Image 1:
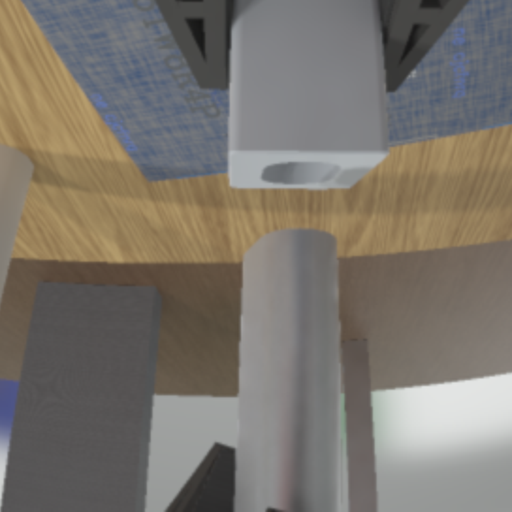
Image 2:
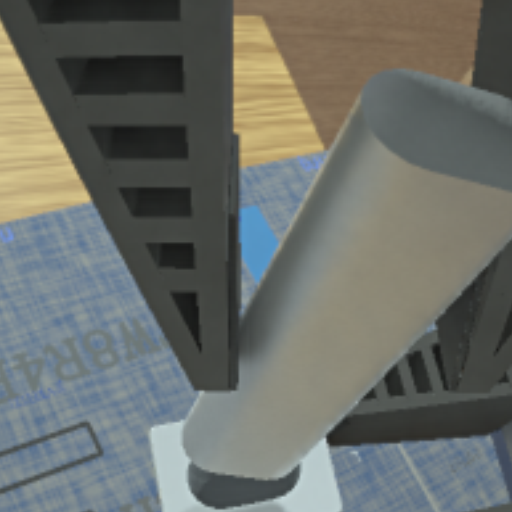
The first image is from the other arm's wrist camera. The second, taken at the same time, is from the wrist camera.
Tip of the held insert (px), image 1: [288, 250]
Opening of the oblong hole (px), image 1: [299, 174]
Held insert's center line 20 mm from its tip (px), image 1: [287, 367]
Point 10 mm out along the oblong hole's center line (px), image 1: [299, 231]
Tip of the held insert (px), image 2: [241, 442]
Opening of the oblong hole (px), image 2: [244, 471]
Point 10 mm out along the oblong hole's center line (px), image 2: [243, 457]
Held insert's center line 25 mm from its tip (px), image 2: [283, 385]
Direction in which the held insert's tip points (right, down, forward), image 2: [-0.28, 0.48, 0.83]
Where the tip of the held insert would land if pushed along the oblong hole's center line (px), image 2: [242, 461]
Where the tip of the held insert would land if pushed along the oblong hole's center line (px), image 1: [288, 173]

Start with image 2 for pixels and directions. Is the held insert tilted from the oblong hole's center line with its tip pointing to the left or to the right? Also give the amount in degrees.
15° left

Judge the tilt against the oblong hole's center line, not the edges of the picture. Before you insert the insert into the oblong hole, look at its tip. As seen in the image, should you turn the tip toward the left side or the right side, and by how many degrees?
The right side, 15 degrees

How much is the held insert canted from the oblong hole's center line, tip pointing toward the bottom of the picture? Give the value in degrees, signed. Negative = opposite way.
+4

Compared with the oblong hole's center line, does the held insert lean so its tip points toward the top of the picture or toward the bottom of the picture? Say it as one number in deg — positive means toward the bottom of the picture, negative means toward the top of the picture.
+4

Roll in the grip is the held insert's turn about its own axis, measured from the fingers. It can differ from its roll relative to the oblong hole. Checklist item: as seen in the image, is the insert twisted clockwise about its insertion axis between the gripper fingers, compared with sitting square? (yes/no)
Yes

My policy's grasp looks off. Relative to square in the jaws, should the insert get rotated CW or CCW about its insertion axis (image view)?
CCW

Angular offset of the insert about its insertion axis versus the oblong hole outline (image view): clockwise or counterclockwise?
clockwise

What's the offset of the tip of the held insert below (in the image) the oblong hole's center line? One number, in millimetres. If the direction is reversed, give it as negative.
-1.9

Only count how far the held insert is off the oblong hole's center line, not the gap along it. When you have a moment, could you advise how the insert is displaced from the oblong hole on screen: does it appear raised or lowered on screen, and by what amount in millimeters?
Raised, 1.9 mm
